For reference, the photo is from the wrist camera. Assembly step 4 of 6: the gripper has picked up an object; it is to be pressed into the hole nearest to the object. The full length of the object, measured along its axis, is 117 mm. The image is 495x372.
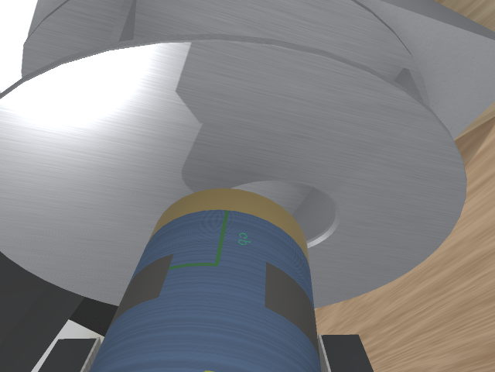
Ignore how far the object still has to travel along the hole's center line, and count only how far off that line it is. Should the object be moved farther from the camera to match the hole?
Yes
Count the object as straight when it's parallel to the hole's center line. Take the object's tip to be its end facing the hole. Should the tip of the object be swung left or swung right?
It should be swung left.
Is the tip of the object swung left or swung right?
It's swung right.
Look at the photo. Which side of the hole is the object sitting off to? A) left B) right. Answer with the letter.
A
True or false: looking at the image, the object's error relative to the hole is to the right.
False
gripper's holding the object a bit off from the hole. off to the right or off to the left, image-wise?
to the left
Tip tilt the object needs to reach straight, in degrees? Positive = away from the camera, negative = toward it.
-21°
